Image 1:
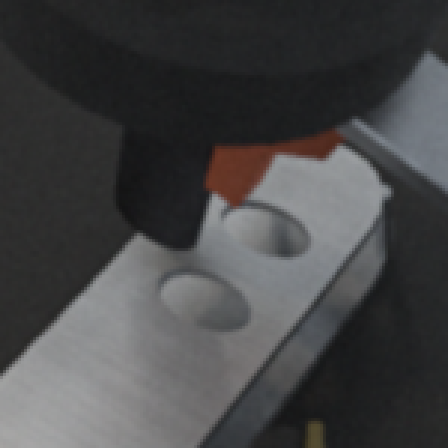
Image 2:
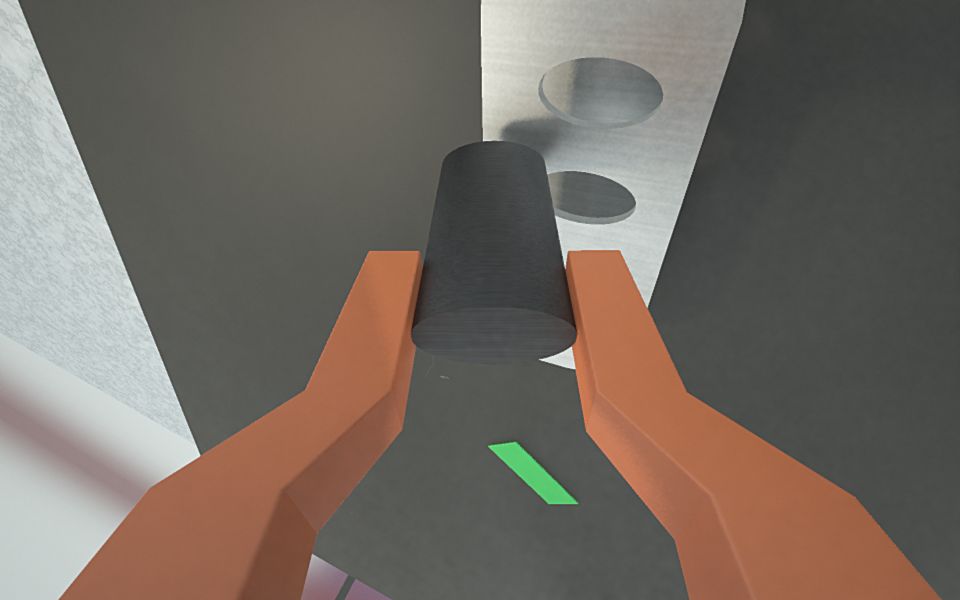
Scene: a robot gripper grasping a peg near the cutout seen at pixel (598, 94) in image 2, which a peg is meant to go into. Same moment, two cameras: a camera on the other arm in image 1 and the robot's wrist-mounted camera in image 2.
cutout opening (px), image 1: x=265, y=228
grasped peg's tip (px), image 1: x=156, y=216
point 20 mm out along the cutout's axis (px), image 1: x=256, y=178
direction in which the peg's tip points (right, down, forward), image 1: [-0.27, 0.46, 0.85]
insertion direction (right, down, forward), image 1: [0.02, 0.64, 0.77]
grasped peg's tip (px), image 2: x=493, y=166
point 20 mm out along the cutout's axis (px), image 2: x=577, y=129
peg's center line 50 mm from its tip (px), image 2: x=493, y=314
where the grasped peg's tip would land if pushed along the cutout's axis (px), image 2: x=504, y=151
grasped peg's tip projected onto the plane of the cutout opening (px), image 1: x=163, y=236
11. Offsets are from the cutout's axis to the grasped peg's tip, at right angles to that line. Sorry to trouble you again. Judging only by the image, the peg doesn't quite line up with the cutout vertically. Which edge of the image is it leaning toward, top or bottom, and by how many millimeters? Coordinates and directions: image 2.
Bottom, 16.2 mm
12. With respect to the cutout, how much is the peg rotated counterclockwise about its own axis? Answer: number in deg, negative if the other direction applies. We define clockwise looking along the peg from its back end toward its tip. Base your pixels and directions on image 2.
0.0
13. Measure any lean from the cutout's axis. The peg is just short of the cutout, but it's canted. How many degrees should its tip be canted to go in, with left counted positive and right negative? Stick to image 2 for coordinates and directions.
-20.3°
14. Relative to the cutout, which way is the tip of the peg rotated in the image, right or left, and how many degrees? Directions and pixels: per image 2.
Left, 20.3 degrees
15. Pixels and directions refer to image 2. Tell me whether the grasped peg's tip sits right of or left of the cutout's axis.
left
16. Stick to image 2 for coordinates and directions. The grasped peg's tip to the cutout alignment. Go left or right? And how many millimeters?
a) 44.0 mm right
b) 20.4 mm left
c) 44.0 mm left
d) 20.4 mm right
d
